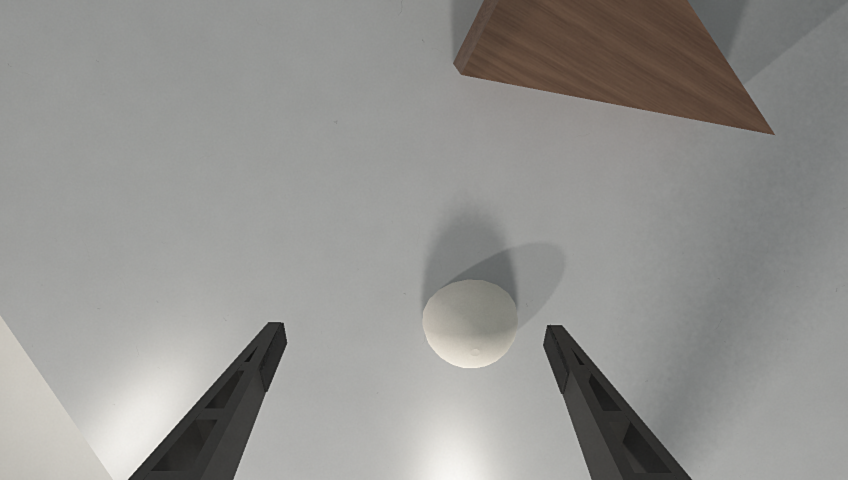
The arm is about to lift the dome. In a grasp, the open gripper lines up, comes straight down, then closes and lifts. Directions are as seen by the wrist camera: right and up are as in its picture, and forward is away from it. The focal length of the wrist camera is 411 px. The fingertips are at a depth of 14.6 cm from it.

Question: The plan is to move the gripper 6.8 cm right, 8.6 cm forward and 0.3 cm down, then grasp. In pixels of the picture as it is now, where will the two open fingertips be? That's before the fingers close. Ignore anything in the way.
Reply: (457, 302) and (619, 304)

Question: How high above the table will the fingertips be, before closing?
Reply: 1.4 cm

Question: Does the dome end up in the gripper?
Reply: No
